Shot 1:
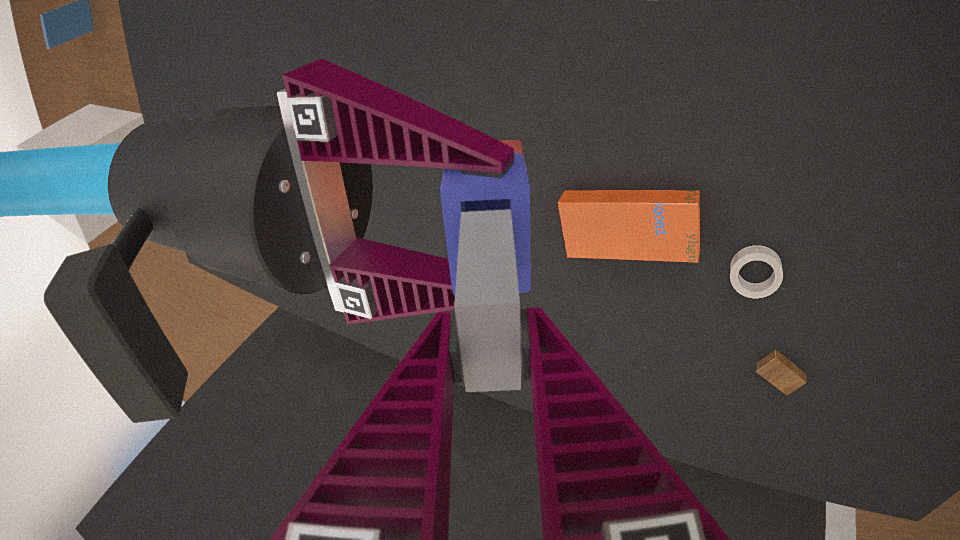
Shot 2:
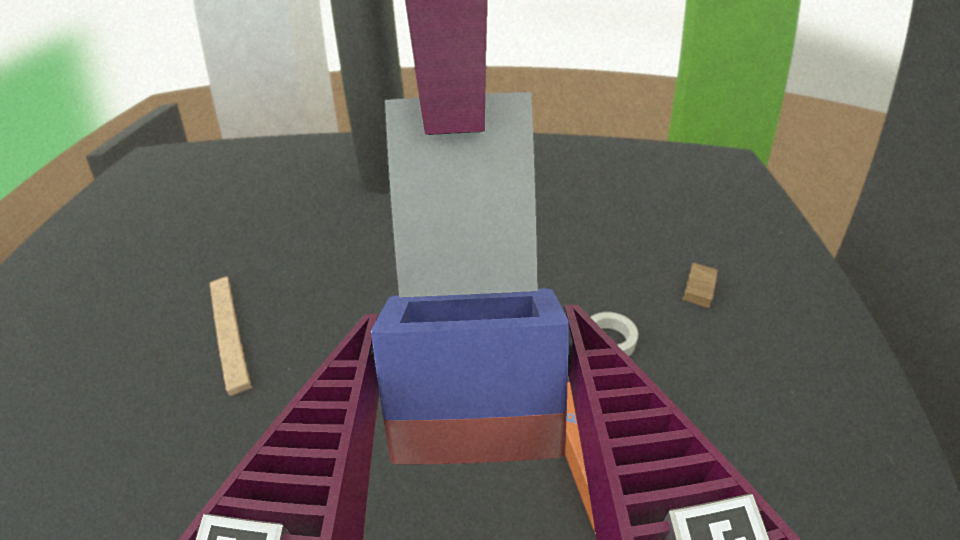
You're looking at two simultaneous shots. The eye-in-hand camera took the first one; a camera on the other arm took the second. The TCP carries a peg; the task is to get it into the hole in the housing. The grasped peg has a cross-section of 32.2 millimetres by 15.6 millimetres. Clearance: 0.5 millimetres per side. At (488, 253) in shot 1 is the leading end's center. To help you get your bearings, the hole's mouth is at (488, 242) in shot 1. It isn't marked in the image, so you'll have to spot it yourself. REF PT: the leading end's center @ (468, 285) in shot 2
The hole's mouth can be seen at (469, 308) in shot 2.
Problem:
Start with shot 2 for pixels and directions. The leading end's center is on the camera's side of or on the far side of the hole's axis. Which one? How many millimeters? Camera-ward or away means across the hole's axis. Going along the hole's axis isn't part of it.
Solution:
0.0 mm
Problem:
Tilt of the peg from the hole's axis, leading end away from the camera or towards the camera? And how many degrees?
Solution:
0°
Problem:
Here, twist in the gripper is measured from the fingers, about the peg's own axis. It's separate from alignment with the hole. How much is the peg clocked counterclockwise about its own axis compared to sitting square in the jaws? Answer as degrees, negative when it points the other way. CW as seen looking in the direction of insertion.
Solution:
0
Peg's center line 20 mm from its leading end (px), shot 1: (489, 290)
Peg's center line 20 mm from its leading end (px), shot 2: (464, 204)
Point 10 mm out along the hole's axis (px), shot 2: (467, 270)
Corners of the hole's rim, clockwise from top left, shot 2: (408, 301), (532, 295), (539, 316), (399, 323)
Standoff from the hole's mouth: 6.2 mm
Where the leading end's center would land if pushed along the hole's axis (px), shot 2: (469, 308)
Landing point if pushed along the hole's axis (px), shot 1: (488, 242)
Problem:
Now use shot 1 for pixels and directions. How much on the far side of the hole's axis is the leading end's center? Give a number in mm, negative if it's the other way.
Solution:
0.0
